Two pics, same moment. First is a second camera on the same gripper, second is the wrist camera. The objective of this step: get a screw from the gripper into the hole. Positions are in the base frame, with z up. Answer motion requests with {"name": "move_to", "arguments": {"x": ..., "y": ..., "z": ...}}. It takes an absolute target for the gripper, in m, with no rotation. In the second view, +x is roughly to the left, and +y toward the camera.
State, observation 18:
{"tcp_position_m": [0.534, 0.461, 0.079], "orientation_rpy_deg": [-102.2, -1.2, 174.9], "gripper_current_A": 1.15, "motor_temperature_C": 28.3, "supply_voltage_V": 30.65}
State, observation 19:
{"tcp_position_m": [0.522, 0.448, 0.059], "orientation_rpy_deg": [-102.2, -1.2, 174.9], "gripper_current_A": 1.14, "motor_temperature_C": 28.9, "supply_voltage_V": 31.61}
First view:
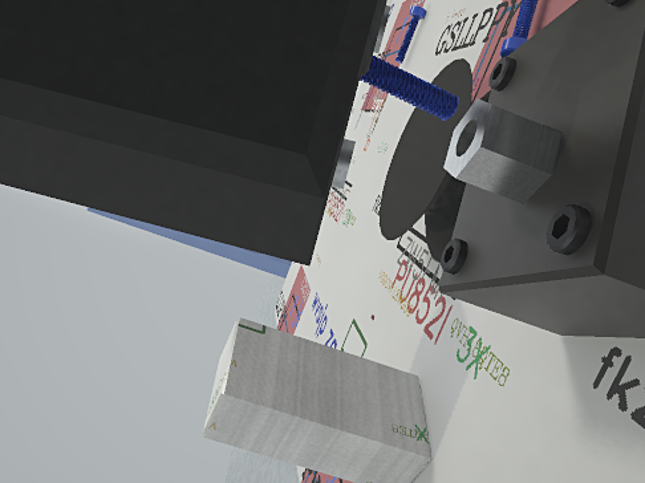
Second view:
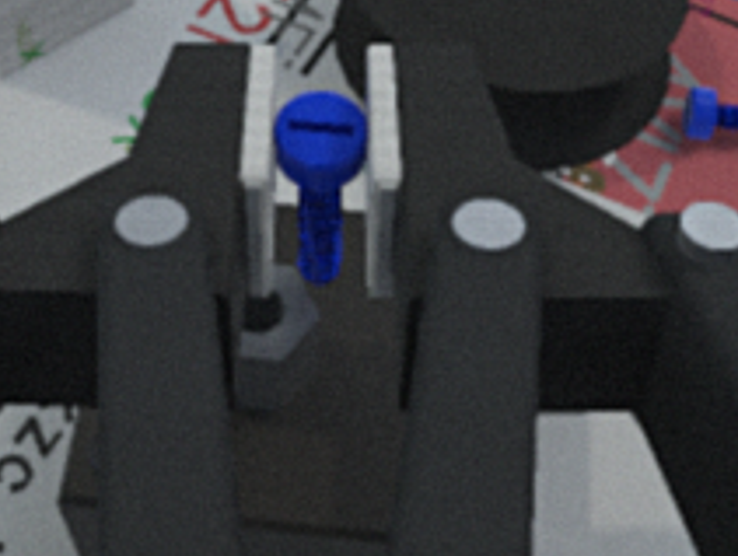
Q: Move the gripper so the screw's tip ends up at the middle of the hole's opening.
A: {"name": "move_to", "arguments": {"x": 0.528, "y": 0.451, "z": 0.057}}

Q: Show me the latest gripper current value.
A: 1.14 A
